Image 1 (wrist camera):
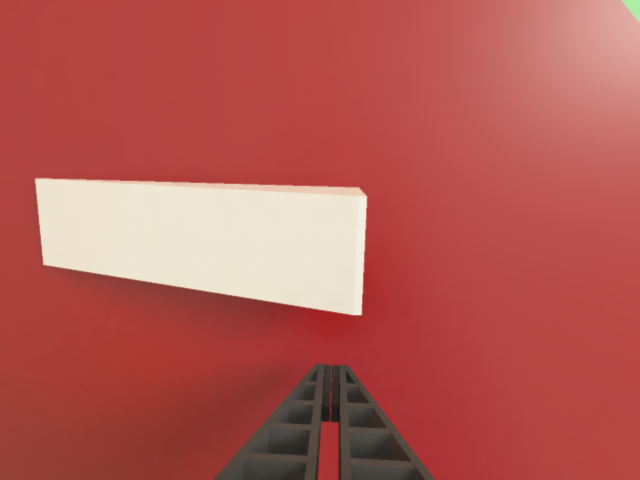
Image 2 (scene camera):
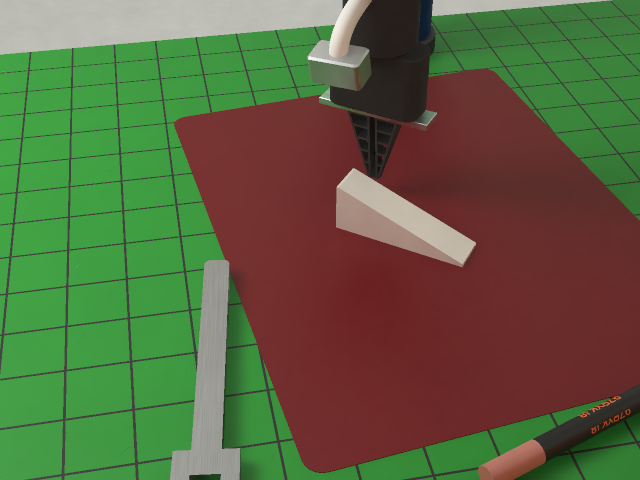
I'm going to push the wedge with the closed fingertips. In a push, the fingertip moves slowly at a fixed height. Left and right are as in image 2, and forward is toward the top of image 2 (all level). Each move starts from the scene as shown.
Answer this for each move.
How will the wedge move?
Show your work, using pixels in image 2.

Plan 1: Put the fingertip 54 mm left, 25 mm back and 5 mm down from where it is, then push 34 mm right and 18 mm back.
Center of mass: (387, 217)
Path: (311, 197) to (352, 210)
Looking along the push, its line passes 3 mm right of the center of mass.
That leaves almost no lever to turn it.
Answer: It slides along with almost no turn.

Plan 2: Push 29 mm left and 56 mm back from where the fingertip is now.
Center of mass: (387, 217)
Path: (374, 176) to (341, 215)
Looking along the push, its line passes 33 mm right of the center of mass.
Pushing on the right turns it counterclockwise.
Answer: It slides, and turns counterclockwise by about 35° (seen from above).
